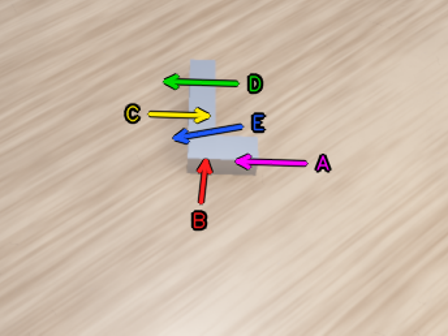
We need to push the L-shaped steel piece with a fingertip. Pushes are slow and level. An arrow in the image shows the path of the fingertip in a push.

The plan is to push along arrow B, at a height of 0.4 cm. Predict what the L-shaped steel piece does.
It slides along with almost no turn.
